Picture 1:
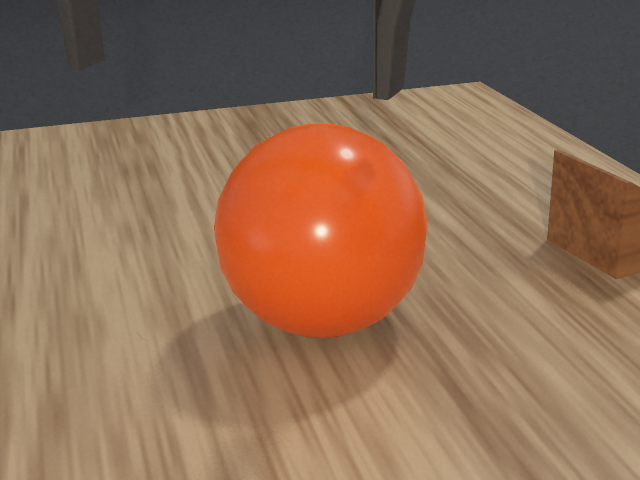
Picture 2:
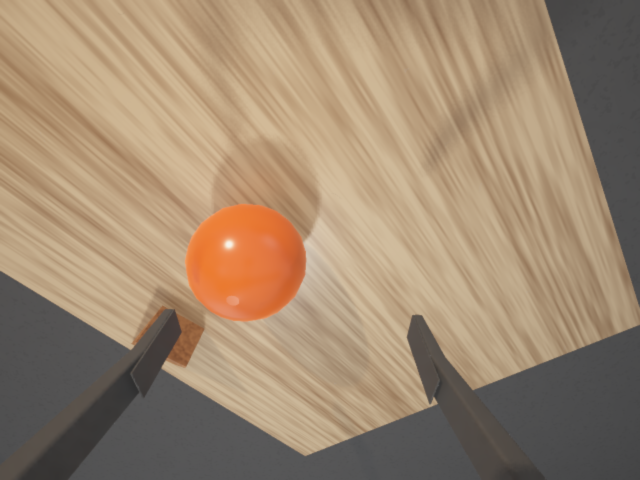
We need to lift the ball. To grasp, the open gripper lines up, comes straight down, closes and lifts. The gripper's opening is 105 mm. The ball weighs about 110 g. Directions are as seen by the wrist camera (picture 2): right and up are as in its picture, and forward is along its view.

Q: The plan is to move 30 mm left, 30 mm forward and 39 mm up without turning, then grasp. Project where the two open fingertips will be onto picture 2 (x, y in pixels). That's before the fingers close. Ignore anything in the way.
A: (152, 236) and (338, 240)

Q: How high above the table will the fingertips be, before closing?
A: 38 mm

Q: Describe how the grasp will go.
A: It's held firmly, and lifts cleanly.

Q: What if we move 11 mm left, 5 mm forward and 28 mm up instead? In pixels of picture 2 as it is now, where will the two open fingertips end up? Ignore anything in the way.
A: (161, 258) and (382, 263)

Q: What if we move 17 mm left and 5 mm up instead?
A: (140, 310) and (371, 315)

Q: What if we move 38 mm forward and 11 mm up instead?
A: (211, 282) and (388, 287)

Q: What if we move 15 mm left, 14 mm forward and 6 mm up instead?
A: (163, 299) and (371, 304)
